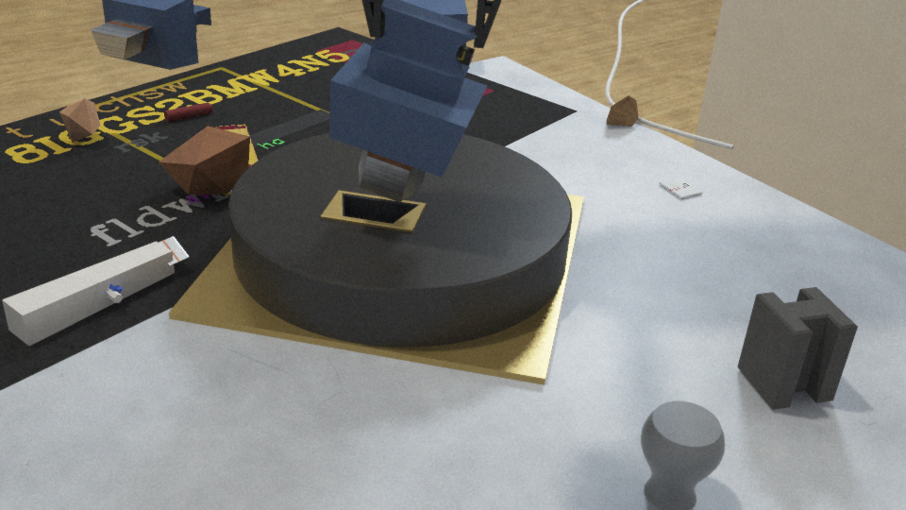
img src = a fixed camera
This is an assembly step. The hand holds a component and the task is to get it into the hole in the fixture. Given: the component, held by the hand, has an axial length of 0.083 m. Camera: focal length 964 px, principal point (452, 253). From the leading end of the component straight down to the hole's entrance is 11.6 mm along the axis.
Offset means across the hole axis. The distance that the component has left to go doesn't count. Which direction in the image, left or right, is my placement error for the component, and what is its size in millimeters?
Right, 4.5 mm
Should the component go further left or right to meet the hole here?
left
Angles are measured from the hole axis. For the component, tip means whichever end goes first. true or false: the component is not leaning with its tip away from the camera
false
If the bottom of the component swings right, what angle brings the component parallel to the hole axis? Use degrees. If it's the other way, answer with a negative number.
12
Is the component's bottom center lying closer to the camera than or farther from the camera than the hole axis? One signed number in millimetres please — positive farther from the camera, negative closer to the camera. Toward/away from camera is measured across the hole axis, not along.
-0.8
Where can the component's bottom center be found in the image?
(384, 187)
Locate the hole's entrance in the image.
(374, 209)
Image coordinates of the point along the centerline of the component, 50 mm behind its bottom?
(411, 89)
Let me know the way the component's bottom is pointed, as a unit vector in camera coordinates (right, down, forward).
[-0.26, 0.80, 0.54]
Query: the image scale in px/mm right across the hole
2.2
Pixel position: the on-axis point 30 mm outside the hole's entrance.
(374, 149)
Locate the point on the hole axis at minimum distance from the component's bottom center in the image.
(374, 186)
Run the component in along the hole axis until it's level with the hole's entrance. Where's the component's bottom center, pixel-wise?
(384, 210)
